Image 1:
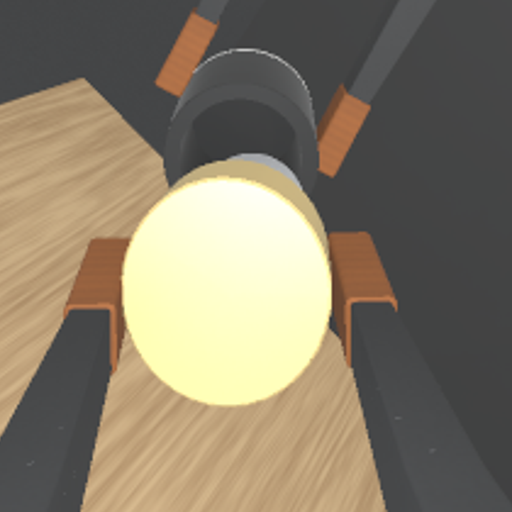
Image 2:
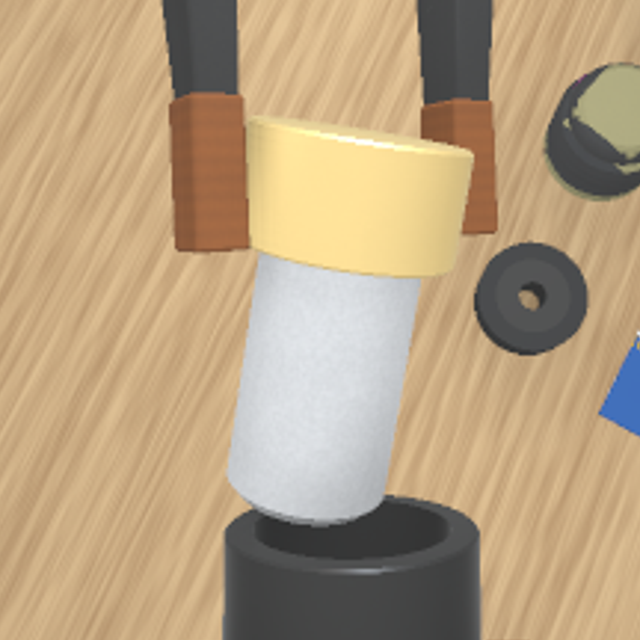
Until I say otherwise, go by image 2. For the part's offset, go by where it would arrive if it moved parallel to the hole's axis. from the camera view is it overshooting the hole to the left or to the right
to the left
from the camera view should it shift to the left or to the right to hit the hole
to the right
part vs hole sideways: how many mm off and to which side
7.2 mm, left
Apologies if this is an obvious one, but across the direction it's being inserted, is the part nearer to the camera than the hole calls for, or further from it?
further
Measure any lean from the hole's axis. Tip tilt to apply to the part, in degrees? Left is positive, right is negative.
-9°
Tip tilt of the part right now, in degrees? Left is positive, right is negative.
+9°
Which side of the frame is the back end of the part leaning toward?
Right
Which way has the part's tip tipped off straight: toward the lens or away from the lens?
Away from the lens, by 12°.
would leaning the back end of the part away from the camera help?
yes
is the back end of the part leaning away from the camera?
no
